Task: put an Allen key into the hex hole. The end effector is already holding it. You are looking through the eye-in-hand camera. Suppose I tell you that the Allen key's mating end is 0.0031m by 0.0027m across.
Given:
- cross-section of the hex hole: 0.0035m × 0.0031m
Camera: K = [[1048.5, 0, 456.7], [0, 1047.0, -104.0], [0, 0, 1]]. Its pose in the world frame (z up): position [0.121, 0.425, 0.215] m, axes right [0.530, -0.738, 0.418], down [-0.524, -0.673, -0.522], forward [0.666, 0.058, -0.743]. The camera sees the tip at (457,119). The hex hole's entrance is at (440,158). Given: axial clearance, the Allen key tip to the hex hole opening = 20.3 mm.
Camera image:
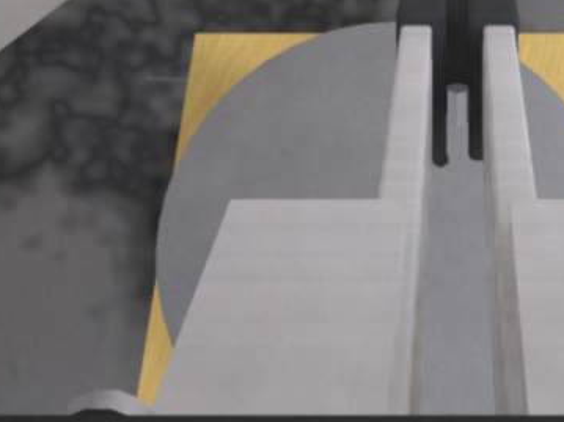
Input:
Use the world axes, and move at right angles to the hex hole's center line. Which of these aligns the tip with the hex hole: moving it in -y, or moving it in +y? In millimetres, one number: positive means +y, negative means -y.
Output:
2.7

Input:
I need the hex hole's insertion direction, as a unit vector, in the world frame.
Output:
[0.24, -0.34, -0.91]

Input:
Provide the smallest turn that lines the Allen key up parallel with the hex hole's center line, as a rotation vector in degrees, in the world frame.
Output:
[0, 0, 0]

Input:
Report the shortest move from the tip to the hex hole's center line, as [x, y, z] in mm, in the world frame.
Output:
[-1.6, 2.7, -1.4]
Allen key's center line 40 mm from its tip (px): (457,15)
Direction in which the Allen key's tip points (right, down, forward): [0.00, 0.57, 0.82]
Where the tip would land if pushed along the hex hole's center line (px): (457,160)
